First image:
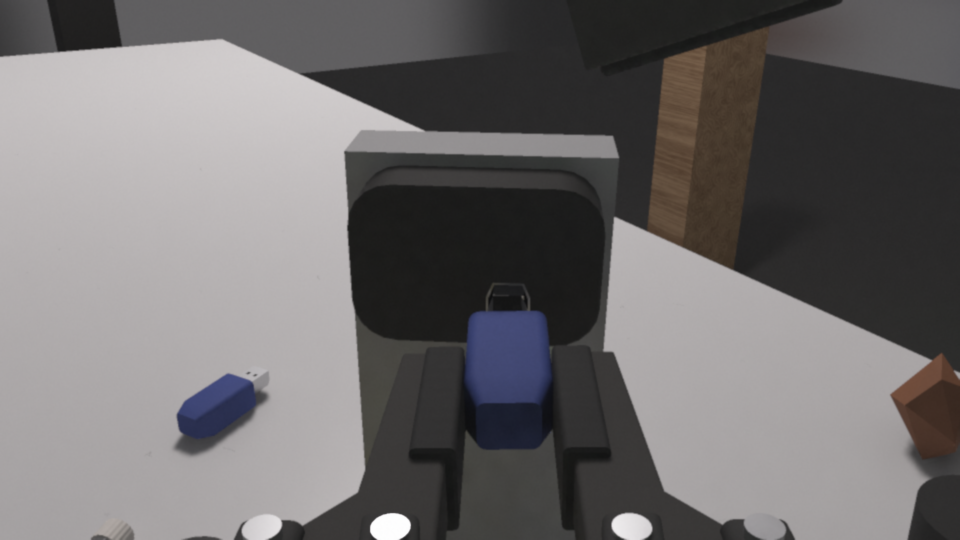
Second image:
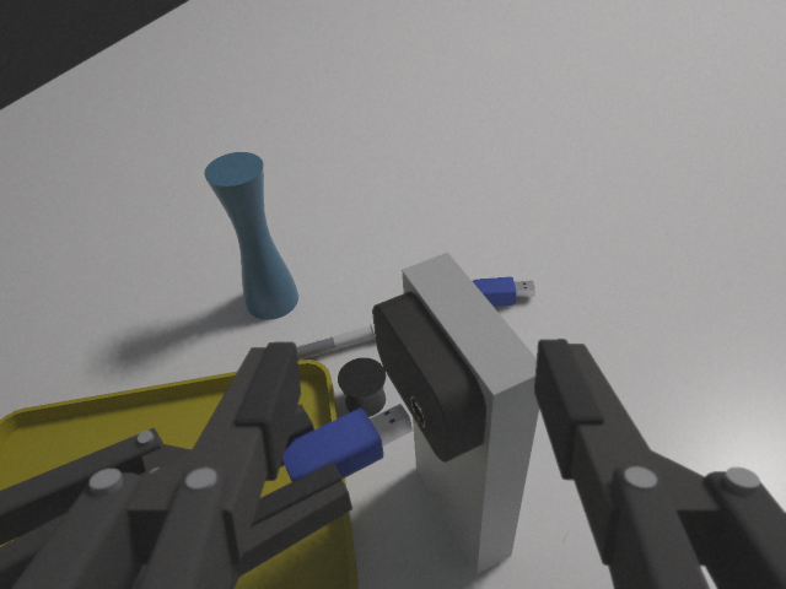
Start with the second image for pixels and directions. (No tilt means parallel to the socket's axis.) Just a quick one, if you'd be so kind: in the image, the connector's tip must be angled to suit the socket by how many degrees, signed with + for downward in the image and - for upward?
+2°
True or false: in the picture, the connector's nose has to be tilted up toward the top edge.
False
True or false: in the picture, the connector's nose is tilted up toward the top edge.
True
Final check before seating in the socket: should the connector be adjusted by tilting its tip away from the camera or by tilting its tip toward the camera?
It should be adjusted by tilting its tip 2° toward the camera.
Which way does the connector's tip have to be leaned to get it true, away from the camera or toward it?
Toward
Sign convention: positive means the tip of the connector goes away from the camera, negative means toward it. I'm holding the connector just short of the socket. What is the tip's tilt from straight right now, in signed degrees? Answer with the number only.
2
